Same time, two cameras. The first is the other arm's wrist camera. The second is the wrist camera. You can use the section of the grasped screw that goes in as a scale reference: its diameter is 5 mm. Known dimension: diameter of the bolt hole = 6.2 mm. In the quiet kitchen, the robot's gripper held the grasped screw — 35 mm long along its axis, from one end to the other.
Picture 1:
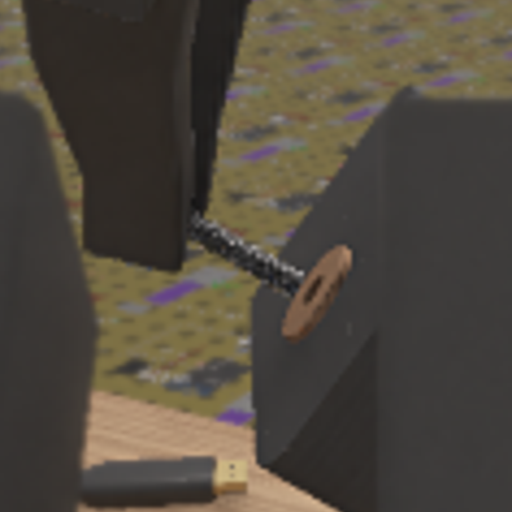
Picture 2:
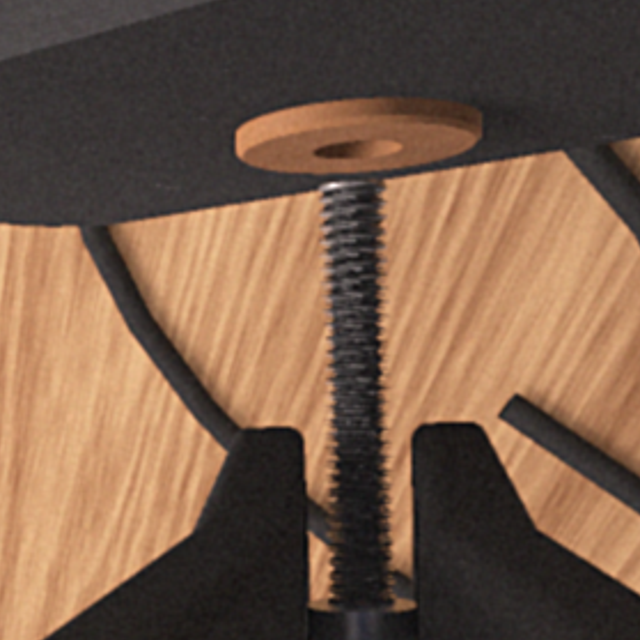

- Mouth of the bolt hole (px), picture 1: [312, 291]
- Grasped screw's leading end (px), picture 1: [297, 286]
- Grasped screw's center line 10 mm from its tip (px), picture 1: [241, 254]
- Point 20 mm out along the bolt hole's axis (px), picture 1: [202, 223]
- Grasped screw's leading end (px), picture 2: [352, 184]
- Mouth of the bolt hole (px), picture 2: [357, 150]
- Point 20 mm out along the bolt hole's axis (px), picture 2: [365, 431]
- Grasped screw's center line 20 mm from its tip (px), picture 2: [358, 462]
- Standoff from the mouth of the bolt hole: 2.2 mm
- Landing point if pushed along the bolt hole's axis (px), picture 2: [351, 153]
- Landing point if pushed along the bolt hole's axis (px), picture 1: [308, 293]
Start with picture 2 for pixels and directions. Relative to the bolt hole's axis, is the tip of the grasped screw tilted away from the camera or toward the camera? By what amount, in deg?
Toward, 3°
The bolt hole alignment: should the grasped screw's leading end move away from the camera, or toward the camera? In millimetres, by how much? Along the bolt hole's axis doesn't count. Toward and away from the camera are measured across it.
Toward, 1.2 mm
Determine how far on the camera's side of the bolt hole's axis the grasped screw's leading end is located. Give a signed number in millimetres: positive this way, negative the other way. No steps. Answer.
-1.2
